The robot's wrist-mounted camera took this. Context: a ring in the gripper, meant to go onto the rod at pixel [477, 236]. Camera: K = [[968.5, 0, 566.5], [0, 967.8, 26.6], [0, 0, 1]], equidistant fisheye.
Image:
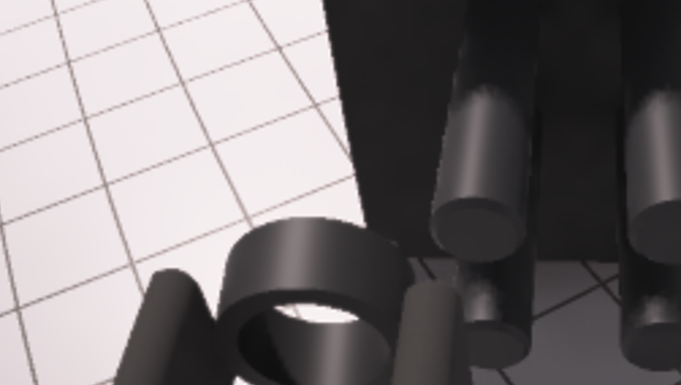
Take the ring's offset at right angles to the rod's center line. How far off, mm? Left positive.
20.0 mm
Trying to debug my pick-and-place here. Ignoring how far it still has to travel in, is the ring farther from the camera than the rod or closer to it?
Closer
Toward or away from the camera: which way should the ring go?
Away from the camera
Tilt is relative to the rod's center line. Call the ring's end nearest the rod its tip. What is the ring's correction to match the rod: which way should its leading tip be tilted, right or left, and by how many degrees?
Right, 6 degrees
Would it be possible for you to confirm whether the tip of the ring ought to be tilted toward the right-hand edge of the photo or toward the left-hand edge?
It ought to be tilted toward the right-hand edge.
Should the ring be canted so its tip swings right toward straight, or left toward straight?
Right
